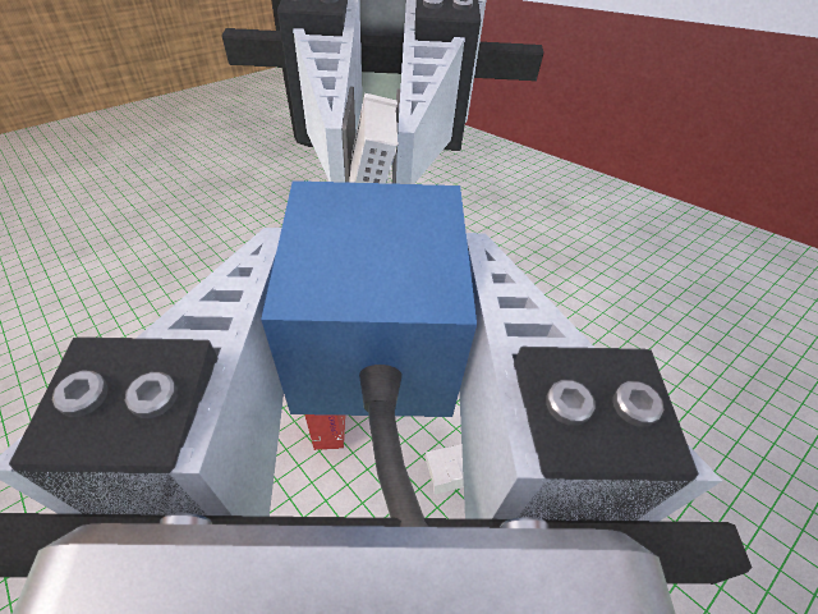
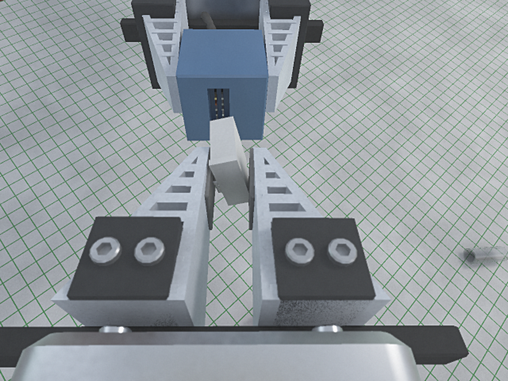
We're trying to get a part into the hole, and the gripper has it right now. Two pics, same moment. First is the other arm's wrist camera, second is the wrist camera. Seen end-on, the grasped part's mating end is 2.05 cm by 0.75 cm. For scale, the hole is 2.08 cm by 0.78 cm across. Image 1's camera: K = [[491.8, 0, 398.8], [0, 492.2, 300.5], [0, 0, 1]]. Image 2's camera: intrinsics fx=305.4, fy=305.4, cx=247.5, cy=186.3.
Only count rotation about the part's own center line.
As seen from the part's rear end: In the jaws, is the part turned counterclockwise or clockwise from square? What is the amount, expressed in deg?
Counterclockwise, 13 degrees
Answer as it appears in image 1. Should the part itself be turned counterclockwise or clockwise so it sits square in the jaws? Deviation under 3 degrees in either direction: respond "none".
Counterclockwise
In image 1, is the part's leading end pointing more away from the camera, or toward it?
Toward
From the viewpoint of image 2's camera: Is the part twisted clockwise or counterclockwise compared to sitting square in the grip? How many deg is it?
Counterclockwise, 13 degrees
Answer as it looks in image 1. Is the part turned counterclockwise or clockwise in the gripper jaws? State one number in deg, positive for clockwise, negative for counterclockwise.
13
